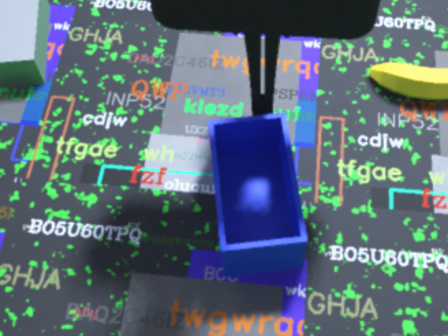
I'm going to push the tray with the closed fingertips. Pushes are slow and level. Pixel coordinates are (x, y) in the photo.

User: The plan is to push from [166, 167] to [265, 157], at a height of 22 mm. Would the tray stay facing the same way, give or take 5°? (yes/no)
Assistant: no

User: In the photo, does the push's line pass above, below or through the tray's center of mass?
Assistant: Above it

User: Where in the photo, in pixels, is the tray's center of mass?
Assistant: [255, 196]
